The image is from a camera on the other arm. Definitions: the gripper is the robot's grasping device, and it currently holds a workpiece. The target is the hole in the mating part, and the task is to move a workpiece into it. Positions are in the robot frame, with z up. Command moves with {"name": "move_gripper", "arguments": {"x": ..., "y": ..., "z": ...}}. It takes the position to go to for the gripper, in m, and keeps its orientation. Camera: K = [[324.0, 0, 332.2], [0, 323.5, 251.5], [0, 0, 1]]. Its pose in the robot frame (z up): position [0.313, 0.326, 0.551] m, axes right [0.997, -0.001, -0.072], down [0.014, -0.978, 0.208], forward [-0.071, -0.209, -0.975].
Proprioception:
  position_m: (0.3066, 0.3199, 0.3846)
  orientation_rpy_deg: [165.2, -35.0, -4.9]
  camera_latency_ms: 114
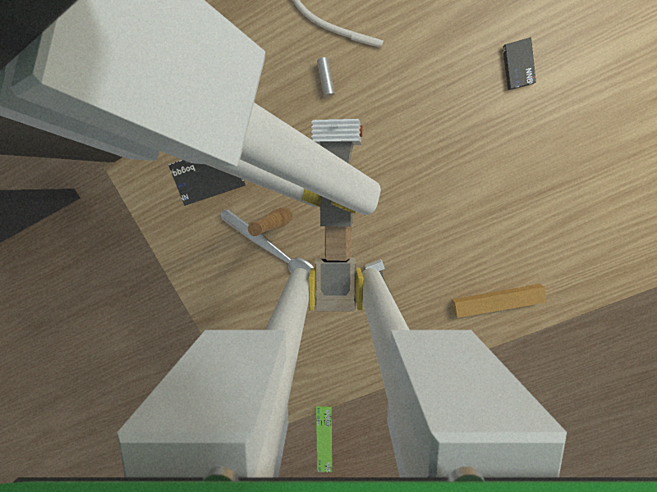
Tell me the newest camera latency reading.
114 ms
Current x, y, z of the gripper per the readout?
(0.3066, 0.3199, 0.3846)
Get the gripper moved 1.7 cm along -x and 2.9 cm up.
{"name": "move_gripper", "arguments": {"x": 0.2896, "y": 0.3199, "z": 0.4136}}
